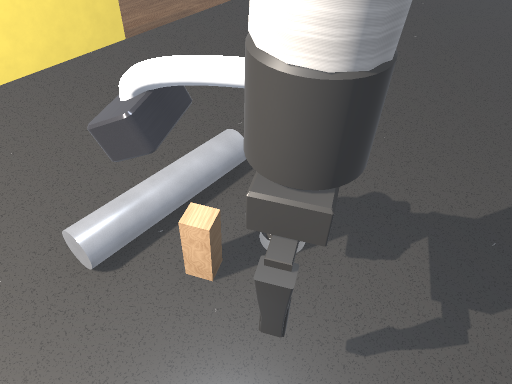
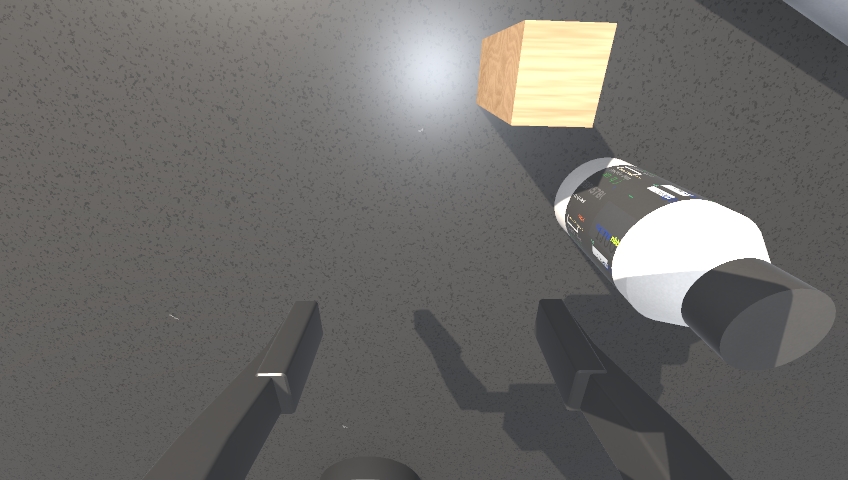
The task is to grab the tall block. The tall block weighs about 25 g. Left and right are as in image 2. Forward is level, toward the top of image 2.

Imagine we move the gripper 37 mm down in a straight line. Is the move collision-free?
Yes.
